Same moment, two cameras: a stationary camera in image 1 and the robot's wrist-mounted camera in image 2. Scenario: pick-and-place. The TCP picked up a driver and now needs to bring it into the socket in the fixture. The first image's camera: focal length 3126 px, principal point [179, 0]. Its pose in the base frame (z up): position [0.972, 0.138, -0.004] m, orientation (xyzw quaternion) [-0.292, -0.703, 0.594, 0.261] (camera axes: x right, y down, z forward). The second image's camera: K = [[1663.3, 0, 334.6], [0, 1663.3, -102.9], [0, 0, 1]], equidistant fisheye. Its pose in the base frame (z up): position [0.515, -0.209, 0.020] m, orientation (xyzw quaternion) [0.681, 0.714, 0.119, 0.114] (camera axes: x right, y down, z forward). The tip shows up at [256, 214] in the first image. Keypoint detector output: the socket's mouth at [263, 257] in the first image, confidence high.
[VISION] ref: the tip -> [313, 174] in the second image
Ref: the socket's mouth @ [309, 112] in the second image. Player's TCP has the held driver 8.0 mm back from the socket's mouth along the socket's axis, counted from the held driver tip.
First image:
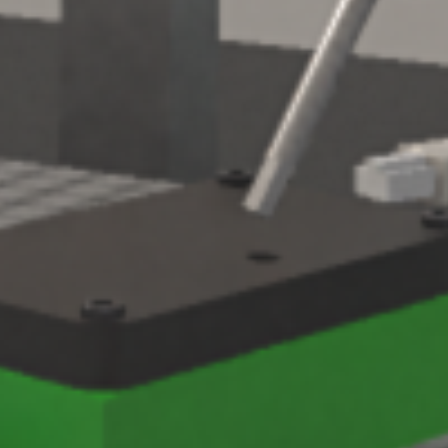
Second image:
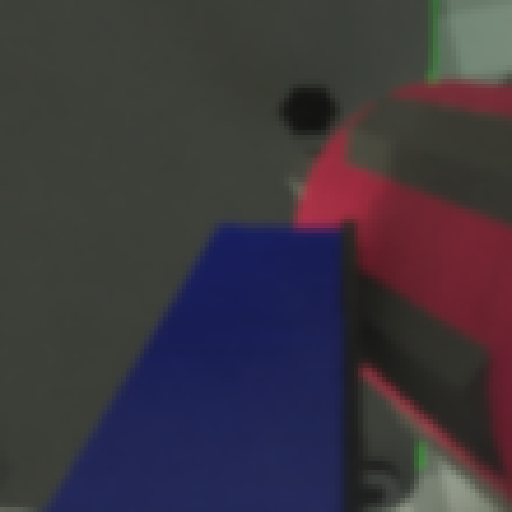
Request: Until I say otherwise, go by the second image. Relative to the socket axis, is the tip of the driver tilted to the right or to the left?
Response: Left
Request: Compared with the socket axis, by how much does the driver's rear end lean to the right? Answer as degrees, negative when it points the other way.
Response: +11.6
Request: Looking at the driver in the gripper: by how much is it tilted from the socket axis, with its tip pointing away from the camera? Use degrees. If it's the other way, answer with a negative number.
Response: +23.3
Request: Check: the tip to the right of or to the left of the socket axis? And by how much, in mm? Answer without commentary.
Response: 0.5 mm right
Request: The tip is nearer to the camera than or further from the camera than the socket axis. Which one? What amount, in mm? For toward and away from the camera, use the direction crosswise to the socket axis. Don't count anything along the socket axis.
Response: 2.7 mm further
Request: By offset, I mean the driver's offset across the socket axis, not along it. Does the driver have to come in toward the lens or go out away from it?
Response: in
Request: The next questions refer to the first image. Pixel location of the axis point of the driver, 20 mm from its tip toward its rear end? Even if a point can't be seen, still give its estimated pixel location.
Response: [307, 106]
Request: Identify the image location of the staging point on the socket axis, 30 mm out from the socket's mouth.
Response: [268, 83]
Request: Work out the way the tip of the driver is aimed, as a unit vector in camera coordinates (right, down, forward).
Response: [-0.43, 0.90, 0.00]
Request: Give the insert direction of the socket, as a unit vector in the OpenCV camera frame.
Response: [-0.02, 0.99, 0.16]
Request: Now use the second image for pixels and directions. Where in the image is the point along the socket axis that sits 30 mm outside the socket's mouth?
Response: [304, 270]
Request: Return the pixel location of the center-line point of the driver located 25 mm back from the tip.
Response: [374, 202]
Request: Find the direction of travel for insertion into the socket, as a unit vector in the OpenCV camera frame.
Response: [0.00, -0.33, 0.95]
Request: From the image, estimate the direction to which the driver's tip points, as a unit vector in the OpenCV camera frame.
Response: [-0.21, 0.07, 0.97]
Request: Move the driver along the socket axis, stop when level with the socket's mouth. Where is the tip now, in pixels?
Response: [314, 136]
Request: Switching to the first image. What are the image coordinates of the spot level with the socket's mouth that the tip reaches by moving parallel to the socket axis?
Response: [255, 260]
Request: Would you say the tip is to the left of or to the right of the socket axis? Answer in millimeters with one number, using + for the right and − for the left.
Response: -1.4
